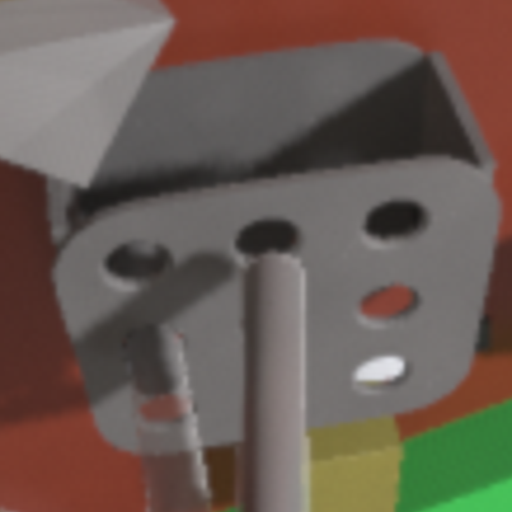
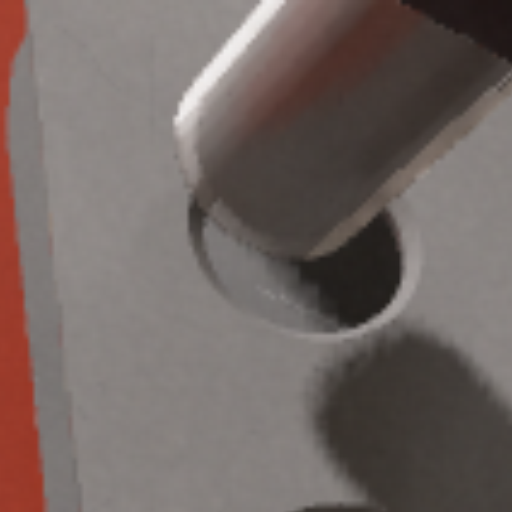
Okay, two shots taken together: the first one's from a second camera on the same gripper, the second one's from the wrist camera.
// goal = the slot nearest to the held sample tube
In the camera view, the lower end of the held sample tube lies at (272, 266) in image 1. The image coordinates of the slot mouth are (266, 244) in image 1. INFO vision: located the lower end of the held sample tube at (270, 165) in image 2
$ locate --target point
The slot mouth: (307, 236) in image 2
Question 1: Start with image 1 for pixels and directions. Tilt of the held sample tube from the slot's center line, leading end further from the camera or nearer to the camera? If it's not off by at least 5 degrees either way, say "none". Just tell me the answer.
nearer

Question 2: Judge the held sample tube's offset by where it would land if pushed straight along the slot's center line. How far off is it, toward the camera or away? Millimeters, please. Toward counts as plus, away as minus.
+3 mm

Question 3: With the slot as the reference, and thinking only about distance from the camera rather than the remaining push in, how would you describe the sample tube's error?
Closer to the camera than the target

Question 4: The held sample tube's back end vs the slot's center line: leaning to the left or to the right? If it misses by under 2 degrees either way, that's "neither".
left

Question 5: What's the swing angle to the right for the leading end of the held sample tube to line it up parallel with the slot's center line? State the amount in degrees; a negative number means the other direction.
-13
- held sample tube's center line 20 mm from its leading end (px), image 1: (272, 361)
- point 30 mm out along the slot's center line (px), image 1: (297, 361)
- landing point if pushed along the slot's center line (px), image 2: (258, 240)
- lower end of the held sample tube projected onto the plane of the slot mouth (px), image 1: (263, 233)
